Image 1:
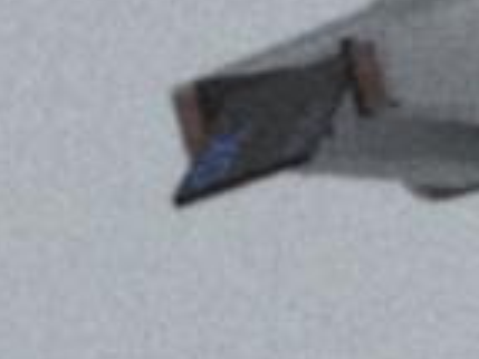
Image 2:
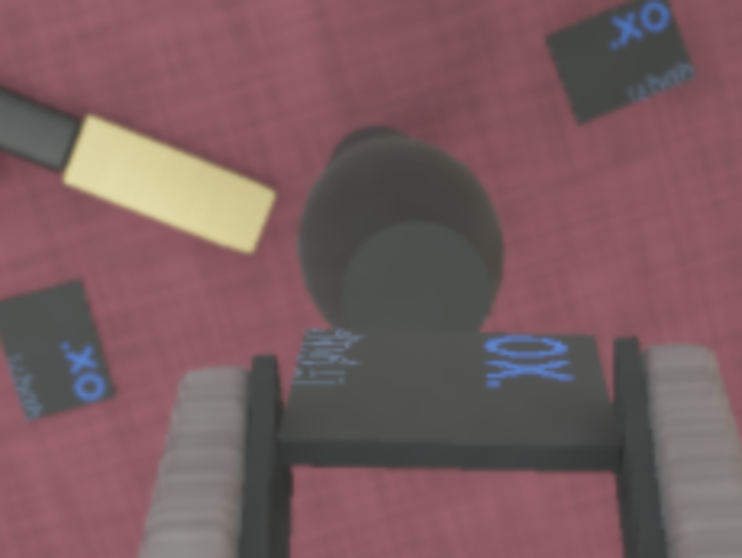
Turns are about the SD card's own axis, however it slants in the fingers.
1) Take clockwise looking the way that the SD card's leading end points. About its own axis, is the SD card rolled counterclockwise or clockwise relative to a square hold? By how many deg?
Clockwise, 4 deg

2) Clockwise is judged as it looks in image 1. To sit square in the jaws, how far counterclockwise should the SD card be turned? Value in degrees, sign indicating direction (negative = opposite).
-4

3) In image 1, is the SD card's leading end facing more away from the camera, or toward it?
Toward

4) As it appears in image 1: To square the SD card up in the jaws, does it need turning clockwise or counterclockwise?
Clockwise

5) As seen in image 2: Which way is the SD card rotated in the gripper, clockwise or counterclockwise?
Clockwise
